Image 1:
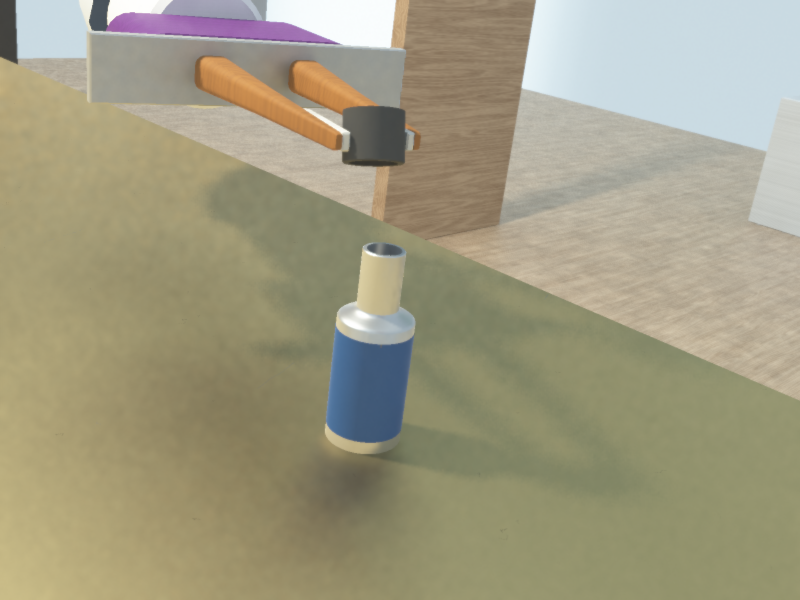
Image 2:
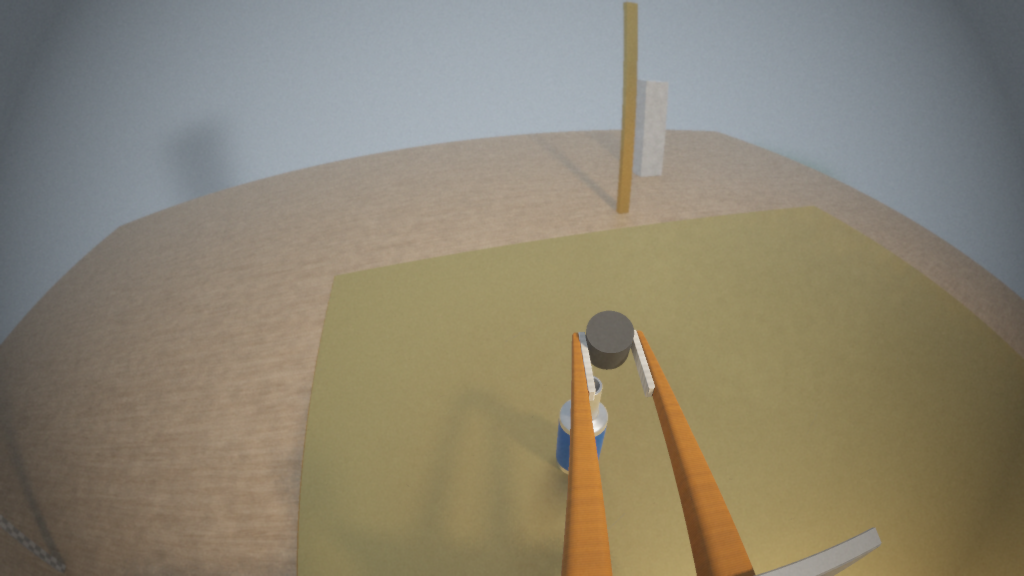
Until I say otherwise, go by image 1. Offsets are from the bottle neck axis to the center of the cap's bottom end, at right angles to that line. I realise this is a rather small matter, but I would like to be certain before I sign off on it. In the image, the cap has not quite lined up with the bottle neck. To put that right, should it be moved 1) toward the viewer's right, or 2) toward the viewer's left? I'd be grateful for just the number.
1
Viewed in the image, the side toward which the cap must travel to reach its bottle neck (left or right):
Right
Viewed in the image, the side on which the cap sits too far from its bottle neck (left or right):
Left
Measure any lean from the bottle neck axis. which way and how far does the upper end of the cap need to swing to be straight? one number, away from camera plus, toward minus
-20°
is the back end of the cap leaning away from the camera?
yes
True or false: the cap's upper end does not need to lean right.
false
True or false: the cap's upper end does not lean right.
true
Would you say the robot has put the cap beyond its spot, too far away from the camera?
Yes
